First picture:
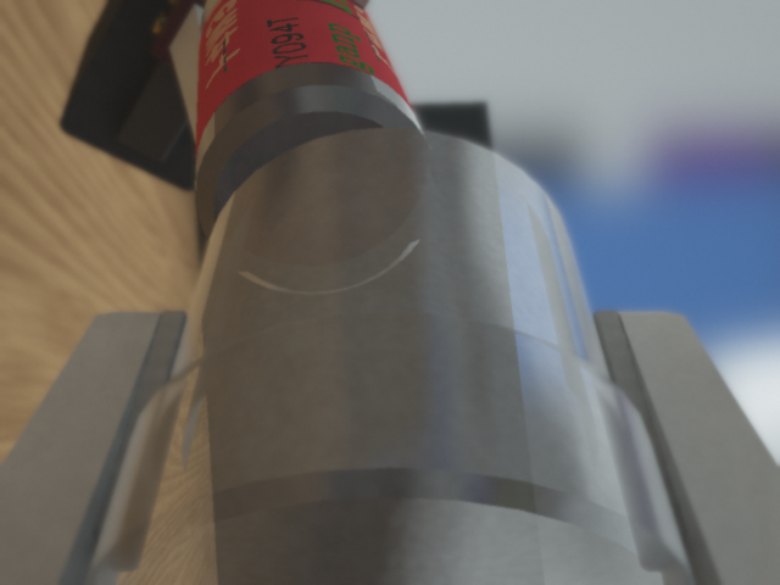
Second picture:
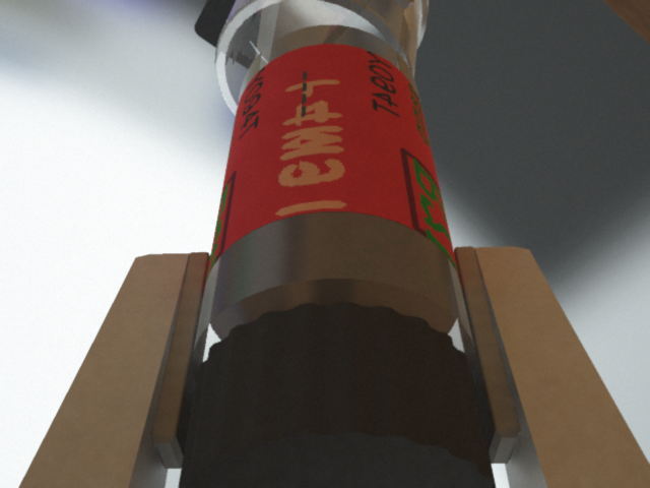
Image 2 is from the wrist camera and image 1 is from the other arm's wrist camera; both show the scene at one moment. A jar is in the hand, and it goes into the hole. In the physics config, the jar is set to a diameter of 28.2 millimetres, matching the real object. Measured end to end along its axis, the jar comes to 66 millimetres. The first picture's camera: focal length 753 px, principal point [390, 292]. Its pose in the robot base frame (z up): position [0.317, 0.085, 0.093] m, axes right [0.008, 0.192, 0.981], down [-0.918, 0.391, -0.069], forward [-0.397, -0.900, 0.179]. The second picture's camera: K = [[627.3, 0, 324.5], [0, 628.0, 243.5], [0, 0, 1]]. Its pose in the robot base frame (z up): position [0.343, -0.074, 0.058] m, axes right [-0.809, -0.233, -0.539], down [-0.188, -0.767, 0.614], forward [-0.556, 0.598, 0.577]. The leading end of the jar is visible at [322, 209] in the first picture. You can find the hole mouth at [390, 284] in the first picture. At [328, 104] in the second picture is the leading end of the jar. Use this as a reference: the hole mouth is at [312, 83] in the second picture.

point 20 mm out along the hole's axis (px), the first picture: [390, 173]
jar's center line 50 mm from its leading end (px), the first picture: [287, 45]
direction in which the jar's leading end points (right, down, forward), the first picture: [0.18, 0.62, -0.76]
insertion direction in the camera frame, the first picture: [0.00, 0.68, -0.74]
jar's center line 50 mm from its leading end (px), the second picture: [333, 361]
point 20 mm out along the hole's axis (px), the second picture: [292, 157]
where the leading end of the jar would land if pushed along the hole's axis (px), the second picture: [339, 56]
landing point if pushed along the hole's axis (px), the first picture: [313, 287]
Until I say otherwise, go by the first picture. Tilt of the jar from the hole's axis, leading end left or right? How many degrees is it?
right, 10 degrees
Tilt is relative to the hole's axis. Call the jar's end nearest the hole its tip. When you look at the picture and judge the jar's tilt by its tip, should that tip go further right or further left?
The tip should go further left.
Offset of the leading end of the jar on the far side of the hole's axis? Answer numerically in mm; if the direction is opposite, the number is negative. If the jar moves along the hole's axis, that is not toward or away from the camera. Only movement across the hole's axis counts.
1
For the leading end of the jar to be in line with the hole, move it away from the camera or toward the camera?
toward
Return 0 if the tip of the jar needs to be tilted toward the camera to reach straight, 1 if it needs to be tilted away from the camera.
1
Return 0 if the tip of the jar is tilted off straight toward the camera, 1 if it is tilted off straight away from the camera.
0
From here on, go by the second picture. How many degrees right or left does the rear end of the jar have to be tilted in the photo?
7° left.
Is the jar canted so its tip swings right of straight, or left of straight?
Left
